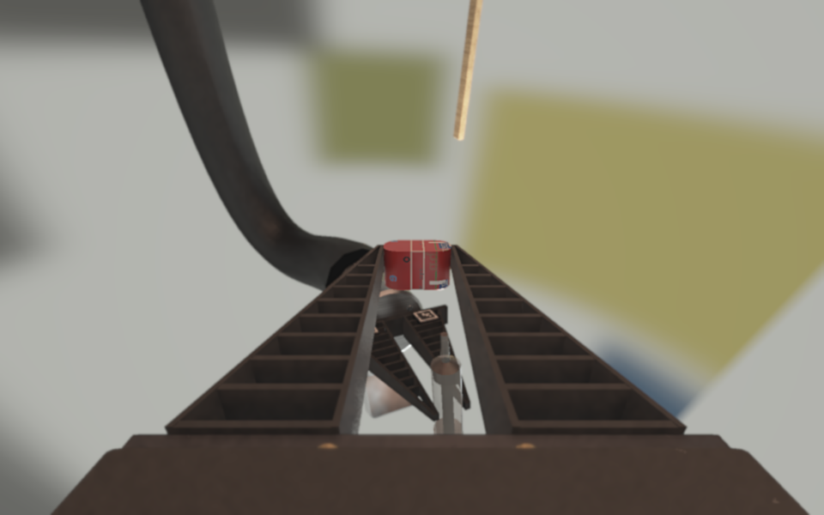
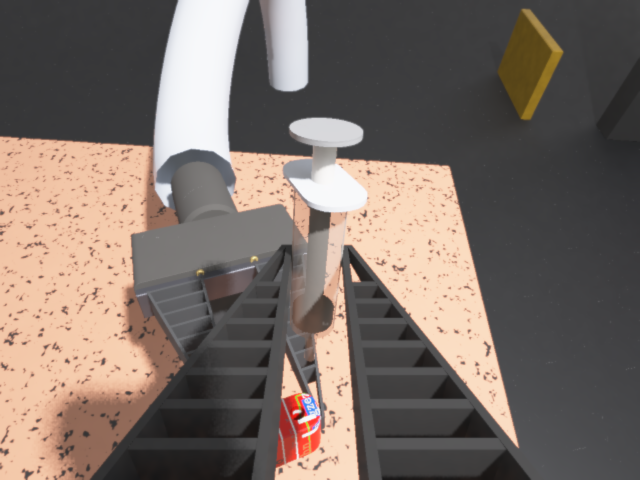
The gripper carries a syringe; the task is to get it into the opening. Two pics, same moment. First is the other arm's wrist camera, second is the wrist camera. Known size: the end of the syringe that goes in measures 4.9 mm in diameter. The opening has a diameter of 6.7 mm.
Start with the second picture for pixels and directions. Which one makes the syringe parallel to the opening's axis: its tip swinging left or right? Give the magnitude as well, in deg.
5° right

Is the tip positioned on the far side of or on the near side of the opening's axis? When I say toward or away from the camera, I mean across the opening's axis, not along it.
Far side
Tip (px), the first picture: (444, 334)
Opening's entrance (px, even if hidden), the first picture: (430, 282)
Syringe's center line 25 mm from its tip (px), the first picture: (446, 372)
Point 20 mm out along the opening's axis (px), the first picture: (429, 317)
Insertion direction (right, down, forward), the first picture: [0.00, -0.94, -0.34]
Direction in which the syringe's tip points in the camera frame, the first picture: [-0.08, -0.93, -0.36]
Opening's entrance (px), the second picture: (297, 412)
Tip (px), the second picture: (309, 357)
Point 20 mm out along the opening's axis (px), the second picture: (295, 382)
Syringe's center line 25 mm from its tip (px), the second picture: (313, 310)
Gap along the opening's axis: 28 mm
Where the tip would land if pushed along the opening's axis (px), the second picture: (311, 400)
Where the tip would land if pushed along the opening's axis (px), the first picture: (446, 284)
